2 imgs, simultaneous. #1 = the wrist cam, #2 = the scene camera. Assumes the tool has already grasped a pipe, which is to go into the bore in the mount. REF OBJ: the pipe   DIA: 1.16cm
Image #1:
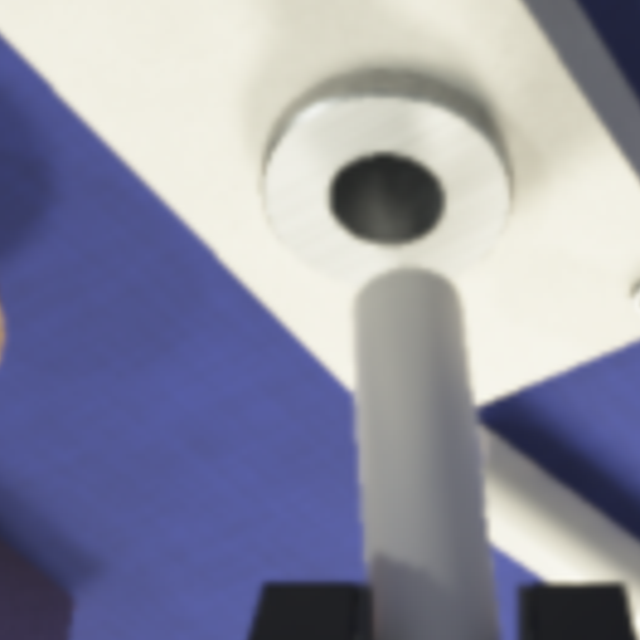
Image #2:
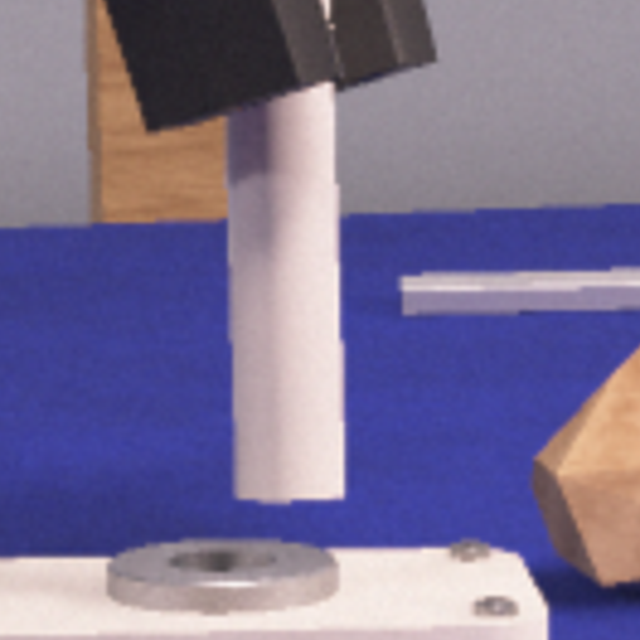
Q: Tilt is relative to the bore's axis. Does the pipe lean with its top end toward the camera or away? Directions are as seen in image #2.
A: away

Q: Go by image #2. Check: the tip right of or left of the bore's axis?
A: right

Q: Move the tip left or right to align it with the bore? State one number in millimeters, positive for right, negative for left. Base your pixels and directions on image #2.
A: -7.6

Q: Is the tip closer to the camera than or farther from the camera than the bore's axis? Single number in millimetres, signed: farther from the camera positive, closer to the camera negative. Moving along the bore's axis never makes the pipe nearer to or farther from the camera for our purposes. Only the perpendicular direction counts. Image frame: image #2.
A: -2.1

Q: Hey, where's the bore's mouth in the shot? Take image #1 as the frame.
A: (386, 200)

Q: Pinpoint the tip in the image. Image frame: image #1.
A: (407, 312)

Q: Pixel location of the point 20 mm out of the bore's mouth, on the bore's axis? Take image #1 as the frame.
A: (380, 353)

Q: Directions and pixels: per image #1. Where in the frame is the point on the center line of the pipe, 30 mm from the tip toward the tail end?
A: (427, 543)

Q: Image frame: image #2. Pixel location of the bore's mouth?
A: (221, 560)

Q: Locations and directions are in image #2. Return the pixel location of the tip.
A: (290, 496)

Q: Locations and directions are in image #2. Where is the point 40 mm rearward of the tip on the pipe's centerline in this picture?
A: (279, 125)

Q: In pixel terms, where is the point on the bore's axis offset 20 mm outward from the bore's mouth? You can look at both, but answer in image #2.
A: (216, 379)

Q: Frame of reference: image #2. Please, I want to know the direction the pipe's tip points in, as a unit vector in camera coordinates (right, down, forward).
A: [0.04, 1.00, 0.03]

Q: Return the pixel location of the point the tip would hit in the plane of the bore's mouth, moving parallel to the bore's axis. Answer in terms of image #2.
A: (292, 562)

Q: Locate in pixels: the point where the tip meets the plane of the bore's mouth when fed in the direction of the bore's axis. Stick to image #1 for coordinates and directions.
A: (408, 259)

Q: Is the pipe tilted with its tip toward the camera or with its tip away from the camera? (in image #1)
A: It's tilted 3° with its tip away from the camera.

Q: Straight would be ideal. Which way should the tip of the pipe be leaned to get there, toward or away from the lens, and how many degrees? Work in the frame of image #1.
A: Toward the lens, 3°

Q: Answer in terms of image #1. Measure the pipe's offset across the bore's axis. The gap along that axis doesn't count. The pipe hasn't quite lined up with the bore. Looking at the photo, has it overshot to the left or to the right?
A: It has overshot to the right.

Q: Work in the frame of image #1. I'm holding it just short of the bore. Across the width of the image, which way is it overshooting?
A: To the right.
